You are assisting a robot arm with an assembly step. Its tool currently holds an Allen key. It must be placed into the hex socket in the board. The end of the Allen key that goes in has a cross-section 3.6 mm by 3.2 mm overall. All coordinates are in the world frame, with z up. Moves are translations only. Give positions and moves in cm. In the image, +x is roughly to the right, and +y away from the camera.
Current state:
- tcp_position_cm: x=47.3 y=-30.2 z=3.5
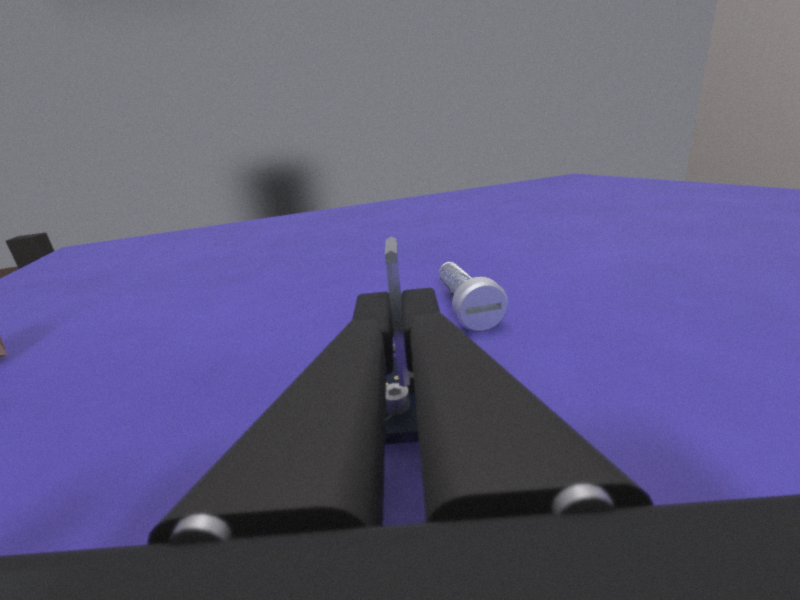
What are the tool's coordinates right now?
x=47.3 y=-30.2 z=3.5
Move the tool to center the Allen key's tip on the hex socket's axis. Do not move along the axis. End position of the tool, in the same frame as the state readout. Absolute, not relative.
x=47.0 y=-30.0 z=3.5
